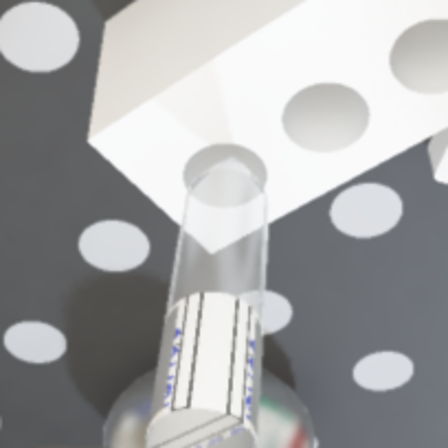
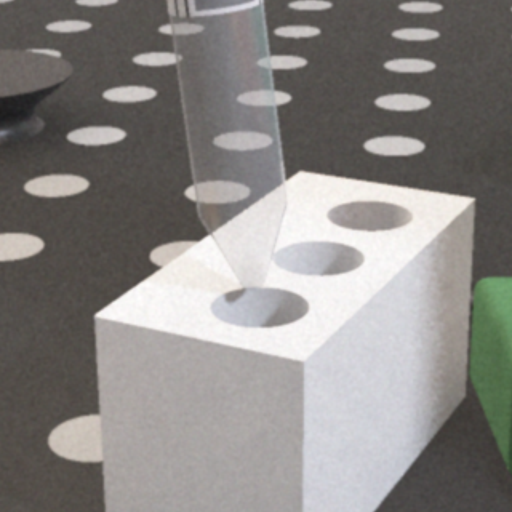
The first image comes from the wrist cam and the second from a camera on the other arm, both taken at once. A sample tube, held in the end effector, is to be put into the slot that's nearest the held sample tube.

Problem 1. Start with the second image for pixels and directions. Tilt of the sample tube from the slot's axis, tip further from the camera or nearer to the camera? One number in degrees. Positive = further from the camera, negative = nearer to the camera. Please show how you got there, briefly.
If it were straight, the sample tube would be seen about 66° from end-on
It's seen about 71° from end-on
Its tail end leans 71 - 66 = 5° further from the camera, so its tip points nearer to the camera
=> -5
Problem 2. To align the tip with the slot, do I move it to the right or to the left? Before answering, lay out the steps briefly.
Tip at (253, 285), slot at (259, 306)
Gap along the axis ≈ 1.8 mm
Pushed straight in, it lands at (253, 295)
Its miss has a component of 6.3 px to the left
Scale that way ≈ 6.26 px/mm
Offset = 6.3 / 6.26 = 1.0 mm
=> right
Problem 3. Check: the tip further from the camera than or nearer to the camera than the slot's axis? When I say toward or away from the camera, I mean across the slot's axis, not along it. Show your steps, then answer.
The second image: tip at (253, 285), slot at (259, 306)
The first image: tip at (231, 164), slot at (225, 176)
Let g be the gap along the axis, d the offset away from the second image's camera, and s the offset to the right in the second image
s ≈ -1.0 mm
In the second image it looks 3.5 mm out along the axis: 0.91 g + 0.41 d = 3.5
In the first image it looks -2.2 mm out along the axis: 0.64 g - 0.69 d + 0.35 s = -2.2
Solving: g = 1.9 mm, d = 4.4 mm
=> further
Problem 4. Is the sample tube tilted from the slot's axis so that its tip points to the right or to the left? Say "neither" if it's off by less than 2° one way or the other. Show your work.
Tip at (253, 285)
30 mm back along its center line: (228, 103)
If it were straight, that would be at (251, 105)
The difference has a component of 22.3 px to the left
At about 6.51 px/mm, that's 22.3 / 6.51 = 3.4 mm
Its tail end leans asin(3.4 / 30) = 7° that way, so its tip points to the right
=> right
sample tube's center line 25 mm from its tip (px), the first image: (222, 247)
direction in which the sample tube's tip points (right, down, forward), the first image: [0.10, -0.69, 0.72]
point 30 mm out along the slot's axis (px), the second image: (258, 125)
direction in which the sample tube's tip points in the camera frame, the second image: [0.13, 0.94, 0.31]
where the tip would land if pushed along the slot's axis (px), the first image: (230, 157)
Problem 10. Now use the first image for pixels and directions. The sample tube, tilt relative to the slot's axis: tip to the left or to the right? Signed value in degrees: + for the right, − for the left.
4
